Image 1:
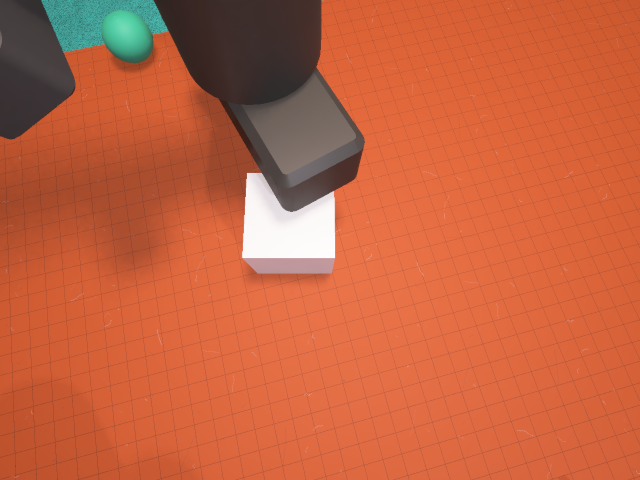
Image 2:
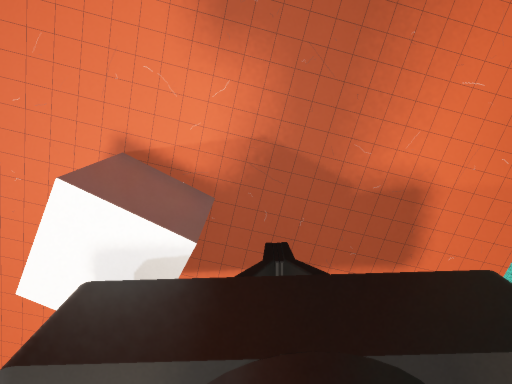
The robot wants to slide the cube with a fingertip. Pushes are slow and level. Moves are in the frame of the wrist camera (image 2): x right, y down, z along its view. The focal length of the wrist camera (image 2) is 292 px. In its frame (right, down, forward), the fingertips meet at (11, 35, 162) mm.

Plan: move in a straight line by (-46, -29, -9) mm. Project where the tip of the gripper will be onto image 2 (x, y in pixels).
(189, 202)

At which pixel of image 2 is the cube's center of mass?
(131, 238)

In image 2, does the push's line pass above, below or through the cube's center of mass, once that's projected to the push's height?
Above it

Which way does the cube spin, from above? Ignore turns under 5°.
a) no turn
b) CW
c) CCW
c
